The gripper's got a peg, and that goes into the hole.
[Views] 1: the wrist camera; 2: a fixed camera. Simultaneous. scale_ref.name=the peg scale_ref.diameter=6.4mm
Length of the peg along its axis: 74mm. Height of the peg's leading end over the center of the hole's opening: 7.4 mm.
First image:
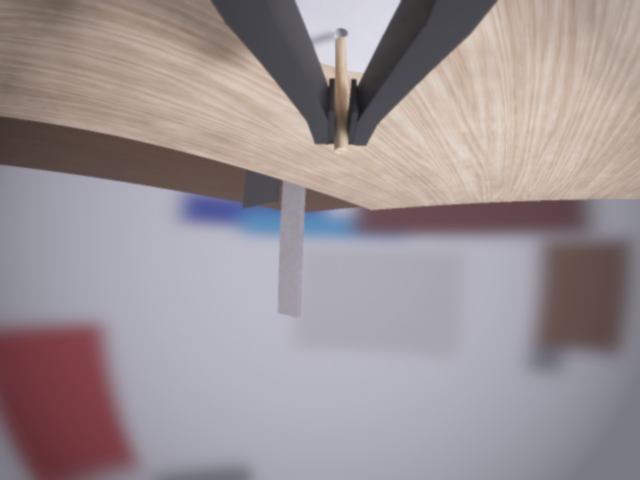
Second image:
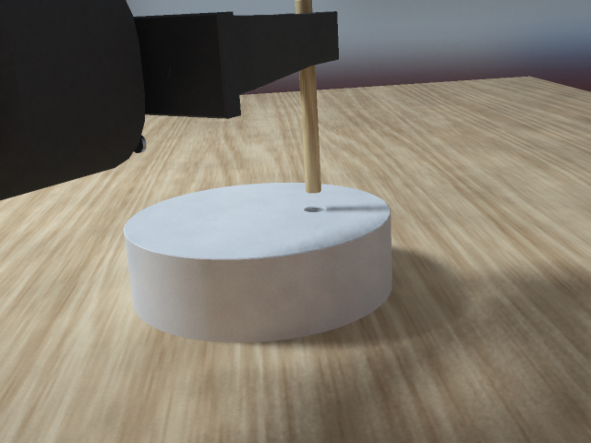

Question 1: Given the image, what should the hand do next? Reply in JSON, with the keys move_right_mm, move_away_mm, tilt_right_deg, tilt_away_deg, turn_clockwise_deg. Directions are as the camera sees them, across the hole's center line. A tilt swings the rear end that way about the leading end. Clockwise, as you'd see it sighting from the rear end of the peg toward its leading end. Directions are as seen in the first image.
{"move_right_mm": 0.1, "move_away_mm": 0.5, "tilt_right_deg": 0, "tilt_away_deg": 0, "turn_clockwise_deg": 0}
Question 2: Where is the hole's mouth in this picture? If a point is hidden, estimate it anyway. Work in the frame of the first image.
(340, 33)
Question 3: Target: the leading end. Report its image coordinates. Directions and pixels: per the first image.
(340, 40)
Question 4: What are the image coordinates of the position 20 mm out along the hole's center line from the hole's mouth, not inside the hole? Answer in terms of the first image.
(340, 54)
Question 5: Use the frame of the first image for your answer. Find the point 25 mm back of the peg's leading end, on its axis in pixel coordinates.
(340, 69)
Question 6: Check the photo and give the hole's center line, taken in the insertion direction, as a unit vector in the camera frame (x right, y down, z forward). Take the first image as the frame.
[0.03, -1.00, 0.06]
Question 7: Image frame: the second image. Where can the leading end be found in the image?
(313, 191)
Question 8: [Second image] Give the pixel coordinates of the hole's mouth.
(314, 209)
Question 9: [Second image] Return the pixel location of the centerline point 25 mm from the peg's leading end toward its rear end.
(310, 129)
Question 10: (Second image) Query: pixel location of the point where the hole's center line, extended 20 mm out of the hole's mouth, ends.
(312, 160)
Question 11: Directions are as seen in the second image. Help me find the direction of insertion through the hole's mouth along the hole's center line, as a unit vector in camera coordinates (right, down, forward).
[0.06, 0.96, 0.29]
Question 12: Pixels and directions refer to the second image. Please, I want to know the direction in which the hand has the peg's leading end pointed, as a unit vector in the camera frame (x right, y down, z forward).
[0.06, 0.96, 0.28]
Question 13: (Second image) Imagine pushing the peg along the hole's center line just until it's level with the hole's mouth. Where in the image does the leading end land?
(314, 209)
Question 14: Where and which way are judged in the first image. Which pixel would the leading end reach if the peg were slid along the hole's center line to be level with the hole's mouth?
(340, 32)
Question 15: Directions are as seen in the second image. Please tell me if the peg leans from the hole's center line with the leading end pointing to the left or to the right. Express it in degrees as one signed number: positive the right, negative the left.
0
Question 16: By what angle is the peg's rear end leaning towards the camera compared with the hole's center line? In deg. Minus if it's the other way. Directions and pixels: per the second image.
0
